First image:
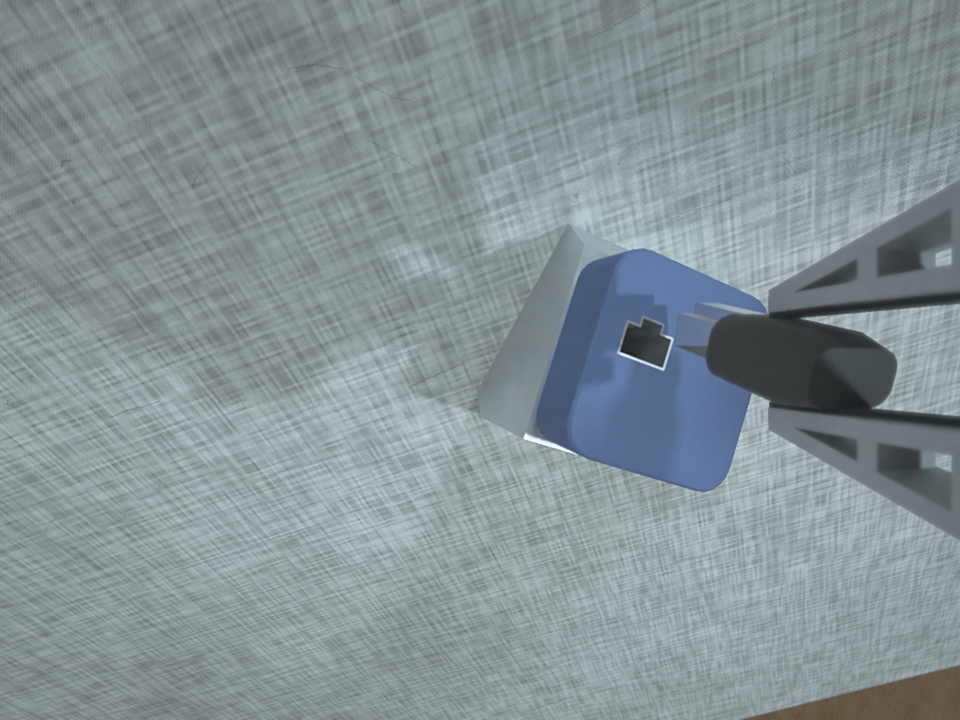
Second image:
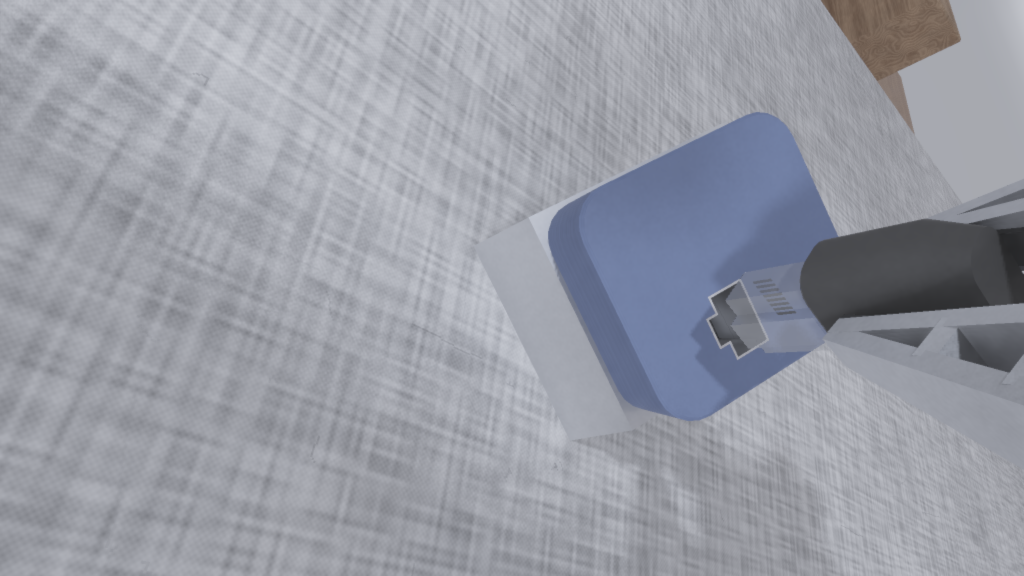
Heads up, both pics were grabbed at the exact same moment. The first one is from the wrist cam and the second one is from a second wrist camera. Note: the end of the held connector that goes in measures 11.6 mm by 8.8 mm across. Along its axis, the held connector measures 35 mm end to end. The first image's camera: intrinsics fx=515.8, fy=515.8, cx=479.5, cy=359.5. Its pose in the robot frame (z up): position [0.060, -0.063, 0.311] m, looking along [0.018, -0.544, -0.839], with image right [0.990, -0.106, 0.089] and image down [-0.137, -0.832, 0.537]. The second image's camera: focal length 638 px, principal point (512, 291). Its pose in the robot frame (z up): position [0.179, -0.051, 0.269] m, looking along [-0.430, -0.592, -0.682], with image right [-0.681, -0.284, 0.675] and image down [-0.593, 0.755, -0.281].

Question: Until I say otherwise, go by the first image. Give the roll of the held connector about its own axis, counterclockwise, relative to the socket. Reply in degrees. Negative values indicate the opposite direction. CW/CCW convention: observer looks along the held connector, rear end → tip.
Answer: 18
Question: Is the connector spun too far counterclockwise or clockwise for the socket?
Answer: Counterclockwise
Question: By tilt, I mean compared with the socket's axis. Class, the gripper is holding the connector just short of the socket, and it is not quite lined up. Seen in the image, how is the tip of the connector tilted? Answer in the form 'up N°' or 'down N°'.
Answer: up 12°
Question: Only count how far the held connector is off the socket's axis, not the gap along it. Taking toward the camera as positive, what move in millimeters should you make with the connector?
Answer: 5 mm
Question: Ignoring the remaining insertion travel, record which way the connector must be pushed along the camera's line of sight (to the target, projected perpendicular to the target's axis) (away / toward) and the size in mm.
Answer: Toward, 5 mm
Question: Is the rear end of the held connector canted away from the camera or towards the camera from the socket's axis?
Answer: Towards
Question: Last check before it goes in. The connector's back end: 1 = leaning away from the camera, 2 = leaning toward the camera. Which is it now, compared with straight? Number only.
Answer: 2
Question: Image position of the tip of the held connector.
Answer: (701, 329)
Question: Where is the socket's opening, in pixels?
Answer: (645, 345)
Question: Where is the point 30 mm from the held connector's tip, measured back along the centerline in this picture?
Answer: (822, 369)
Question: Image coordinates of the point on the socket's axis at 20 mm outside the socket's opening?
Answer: (710, 347)
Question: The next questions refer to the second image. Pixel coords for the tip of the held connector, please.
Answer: (753, 312)
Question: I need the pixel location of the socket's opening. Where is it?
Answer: (738, 318)
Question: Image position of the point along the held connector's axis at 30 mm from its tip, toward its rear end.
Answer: (955, 290)
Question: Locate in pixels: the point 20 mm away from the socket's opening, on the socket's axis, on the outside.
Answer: (819, 316)
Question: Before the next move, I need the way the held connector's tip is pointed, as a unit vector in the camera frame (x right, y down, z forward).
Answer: [-0.47, 0.12, 0.87]
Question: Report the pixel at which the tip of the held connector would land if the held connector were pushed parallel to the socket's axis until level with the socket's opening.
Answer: (711, 314)
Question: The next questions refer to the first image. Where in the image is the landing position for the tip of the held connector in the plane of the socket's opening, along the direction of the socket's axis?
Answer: (663, 330)
